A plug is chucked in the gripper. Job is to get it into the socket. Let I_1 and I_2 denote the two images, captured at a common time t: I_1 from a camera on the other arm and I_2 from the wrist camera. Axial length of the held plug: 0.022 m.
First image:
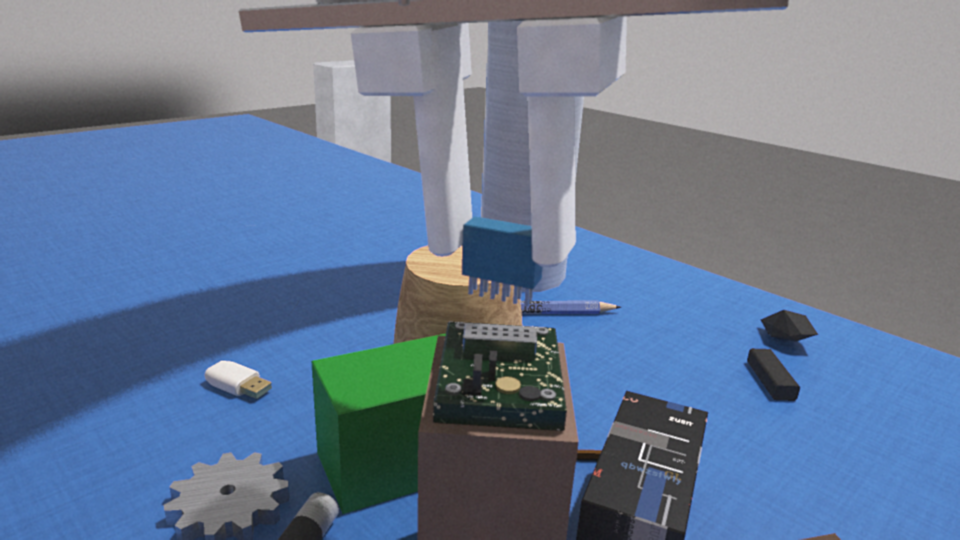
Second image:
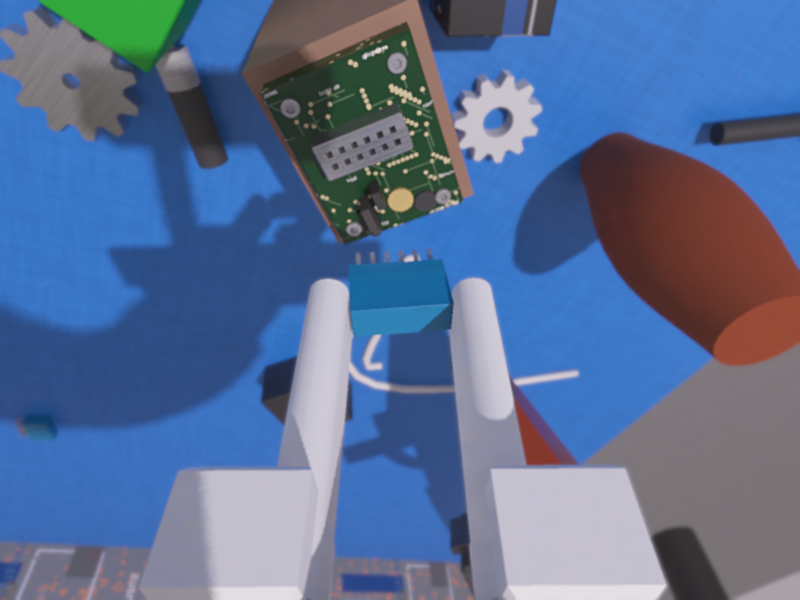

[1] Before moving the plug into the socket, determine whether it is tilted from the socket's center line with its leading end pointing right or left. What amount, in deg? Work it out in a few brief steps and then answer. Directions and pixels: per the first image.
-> Leading end at (500, 297)
20 mm back along its center line: (503, 233)
If it were straight, that would be at (504, 233)
The difference has a component of 0.3 px left
At about 3.54 px/mm, that's 0.3 / 3.54 = 0.1 mm
Its rear end leans asin(0.1 / 20) = 0° that way
Answer: 0 degrees

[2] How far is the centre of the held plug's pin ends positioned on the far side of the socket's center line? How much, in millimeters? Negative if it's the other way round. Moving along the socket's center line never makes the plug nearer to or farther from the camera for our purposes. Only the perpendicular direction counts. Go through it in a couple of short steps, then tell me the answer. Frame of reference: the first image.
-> The first image: leading end at (500, 297), socket at (500, 331)
The second image: leading end at (393, 258), socket at (363, 149)
Let g be the gap along the axis, d the offset away from the first image's camera, and s the offset to the right in the first image
s ≈ -0.8 mm
In the first image it looks 10.1 mm out along the axis: 0.88 g + 0.48 d = 10.1
In the second image it looks 26.5 mm out along the axis: 0.43 g - 0.87 d - 0.25 s = 26.5
Solving: g = 22.0 mm, d = -19.3 mm
Answer: -19.3

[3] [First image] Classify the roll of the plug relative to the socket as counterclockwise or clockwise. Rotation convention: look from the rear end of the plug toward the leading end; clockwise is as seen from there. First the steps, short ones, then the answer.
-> Across its leading end, its midline runs from (471, 291) to (530, 303)
Matched to the socket, that would run from (468, 295) to (531, 298)
So it's rolled about 20° clockwise
Answer: clockwise

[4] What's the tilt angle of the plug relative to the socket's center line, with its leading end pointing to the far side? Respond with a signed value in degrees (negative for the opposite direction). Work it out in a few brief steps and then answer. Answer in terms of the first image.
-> If it were straight, the plug would be seen about 64° from end-on
It's seen about 64° from end-on
Its rear end leans 64 - 64 = 0°
Answer: 0

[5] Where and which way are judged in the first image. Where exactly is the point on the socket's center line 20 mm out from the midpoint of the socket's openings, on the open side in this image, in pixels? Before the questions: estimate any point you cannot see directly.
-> (503, 277)

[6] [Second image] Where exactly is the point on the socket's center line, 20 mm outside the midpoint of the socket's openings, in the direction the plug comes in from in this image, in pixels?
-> (367, 188)

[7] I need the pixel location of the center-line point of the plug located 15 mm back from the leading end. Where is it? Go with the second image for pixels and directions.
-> (399, 298)

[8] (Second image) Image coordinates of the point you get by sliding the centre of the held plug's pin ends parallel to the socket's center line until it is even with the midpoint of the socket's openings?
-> (386, 210)

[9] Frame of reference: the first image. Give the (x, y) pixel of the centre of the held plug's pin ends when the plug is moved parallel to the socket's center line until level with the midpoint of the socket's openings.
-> (496, 361)

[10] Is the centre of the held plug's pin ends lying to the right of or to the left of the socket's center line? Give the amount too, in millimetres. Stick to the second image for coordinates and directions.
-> right, 4.0 mm

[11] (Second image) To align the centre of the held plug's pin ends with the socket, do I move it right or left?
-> left

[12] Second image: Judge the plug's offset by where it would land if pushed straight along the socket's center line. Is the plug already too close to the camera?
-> No

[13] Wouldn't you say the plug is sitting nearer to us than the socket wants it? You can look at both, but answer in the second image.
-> No
